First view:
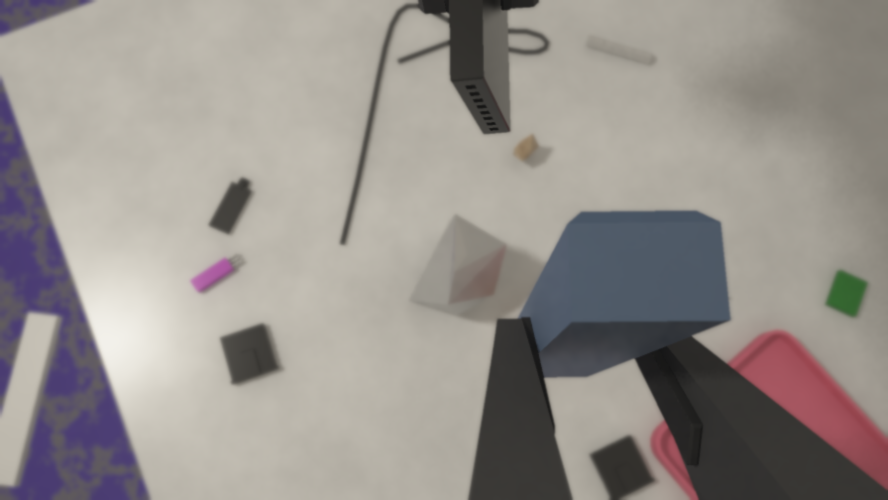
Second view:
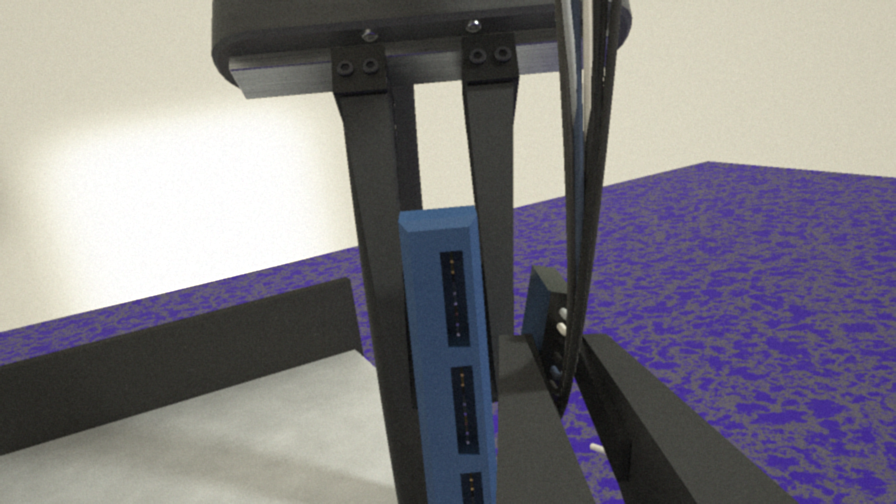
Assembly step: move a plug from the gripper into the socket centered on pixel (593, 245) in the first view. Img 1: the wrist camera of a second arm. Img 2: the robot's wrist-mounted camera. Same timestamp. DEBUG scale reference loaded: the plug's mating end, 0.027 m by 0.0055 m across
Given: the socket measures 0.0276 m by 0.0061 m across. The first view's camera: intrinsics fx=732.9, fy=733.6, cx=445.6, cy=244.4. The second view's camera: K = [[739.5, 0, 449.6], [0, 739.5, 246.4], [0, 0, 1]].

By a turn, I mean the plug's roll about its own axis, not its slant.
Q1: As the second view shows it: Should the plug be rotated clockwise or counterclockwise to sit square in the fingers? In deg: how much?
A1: counterclockwise, 8°

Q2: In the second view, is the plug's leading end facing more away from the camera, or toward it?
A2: away

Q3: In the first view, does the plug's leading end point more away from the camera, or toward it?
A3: toward

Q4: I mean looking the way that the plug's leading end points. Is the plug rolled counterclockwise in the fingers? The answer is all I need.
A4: no
